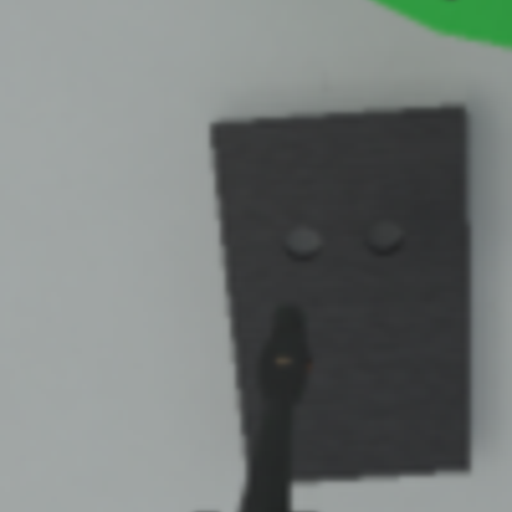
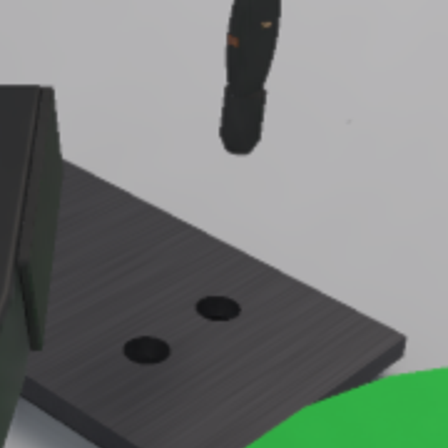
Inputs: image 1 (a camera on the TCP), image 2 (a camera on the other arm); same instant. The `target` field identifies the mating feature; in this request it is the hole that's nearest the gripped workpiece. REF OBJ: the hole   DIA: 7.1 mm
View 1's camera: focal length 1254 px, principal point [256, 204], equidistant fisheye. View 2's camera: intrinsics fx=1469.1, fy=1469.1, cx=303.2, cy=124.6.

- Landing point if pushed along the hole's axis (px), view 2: [225, 301]
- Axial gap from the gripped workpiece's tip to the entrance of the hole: 26.9 mm
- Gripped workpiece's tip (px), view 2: [238, 149]
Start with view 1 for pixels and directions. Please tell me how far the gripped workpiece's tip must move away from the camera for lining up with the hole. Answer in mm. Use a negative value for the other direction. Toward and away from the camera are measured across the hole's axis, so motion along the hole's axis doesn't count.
-0.6
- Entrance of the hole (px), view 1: [302, 245]
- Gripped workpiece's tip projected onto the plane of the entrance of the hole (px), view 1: [291, 248]
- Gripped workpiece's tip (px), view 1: [290, 313]
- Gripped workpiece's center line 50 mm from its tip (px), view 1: [269, 481]
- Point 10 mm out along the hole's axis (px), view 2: [222, 253]
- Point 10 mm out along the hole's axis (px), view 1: [302, 268]
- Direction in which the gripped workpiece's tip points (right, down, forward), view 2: [-0.13, 0.90, 0.41]
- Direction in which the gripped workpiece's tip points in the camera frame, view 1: [0.08, -0.39, 0.92]
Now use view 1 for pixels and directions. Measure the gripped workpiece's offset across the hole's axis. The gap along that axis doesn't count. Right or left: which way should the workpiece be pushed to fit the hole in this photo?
It should be pushed to the right.
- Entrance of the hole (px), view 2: [218, 308]
